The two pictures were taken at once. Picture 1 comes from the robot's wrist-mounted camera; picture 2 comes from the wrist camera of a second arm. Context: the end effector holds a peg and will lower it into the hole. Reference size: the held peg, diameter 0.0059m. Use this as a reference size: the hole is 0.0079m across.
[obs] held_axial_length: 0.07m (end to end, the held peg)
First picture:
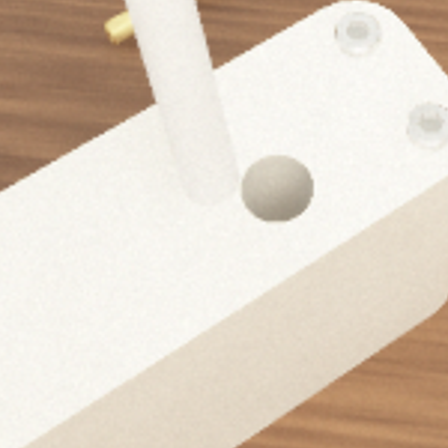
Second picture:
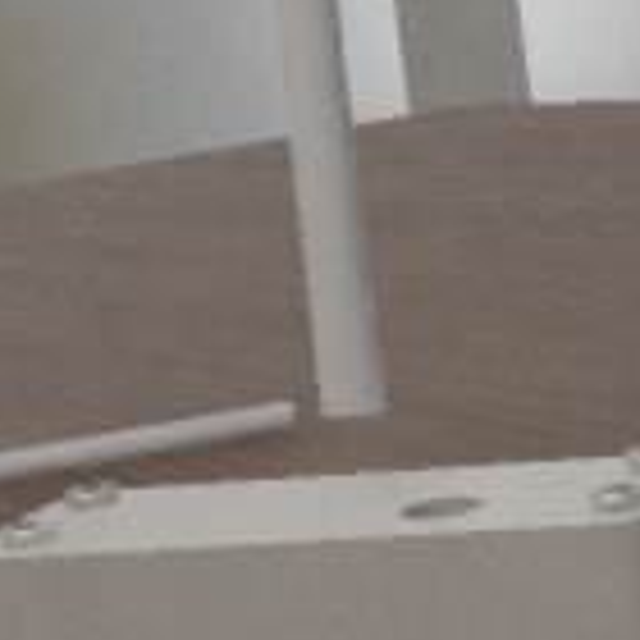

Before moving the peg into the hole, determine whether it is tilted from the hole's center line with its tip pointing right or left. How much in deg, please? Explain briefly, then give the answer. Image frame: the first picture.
Tip at [211, 182]
20 mm back along its center line: [178, 64]
If it were straight, that would be at [199, 83]
The difference has a component of 19.5 px left
At about 10.94 px/mm, that's 19.5 / 10.94 = 1.8 mm
Its upper end leans asin(1.8 / 20) = 5° that way, so its tip points right
Answer: right, 5 degrees
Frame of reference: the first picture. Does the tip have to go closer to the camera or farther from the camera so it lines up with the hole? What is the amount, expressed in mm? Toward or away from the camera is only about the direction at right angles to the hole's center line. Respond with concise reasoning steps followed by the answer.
The first picture: tip at [211, 182], hole at [277, 188]
The second picture: tip at [355, 417], hole at [441, 508]
Let g be the gap along the axis, d the offset away from the first picture's camera, and s the offset to the right in the first picture
s ≈ -6.7 mm
In the first picture it looks 1.0 mm out along the axis: 0.44 g + 0.9 d + 0.04 s = 1.0
In the second picture it looks 9.4 mm out along the axis: 0.97 g + 0.16 d - 0.17 s = 9.4
Solving: g = 9.0 mm, d = -3.0 mm
Answer: farther, 3.0 mm
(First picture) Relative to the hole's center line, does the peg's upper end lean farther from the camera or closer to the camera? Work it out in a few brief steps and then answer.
Tip at [211, 182]
20 mm back along its center line: [178, 64]
If it were straight, that would be at [199, 83]
The difference has a component of 21.5 px farther from the camera
At about 9.54 px/mm, that's 21.5 / 9.54 = 2.3 mm
Its upper end leans asin(2.3 / 20) = 7° that way, so its tip points closer to the camera
Answer: farther
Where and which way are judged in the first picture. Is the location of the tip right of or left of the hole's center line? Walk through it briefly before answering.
Tip at [211, 182], hole at [277, 188]
Gap along the axis ≈ 9.0 mm
Pushed straight in, it lands at [216, 221]
Its miss has a component of 63.2 px left
Scale that way ≈ 9.42 px/mm
Offset = 63.2 / 9.42 = 6.7 mm
Answer: left
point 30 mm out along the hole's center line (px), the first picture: [268, 41]
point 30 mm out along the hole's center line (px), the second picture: [397, 185]
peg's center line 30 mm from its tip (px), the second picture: [317, 95]
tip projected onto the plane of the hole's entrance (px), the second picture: [368, 511]
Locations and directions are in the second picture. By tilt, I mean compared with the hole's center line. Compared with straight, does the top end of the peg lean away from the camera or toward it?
away
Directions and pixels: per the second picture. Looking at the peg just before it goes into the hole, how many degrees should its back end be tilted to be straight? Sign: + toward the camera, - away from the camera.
+8°
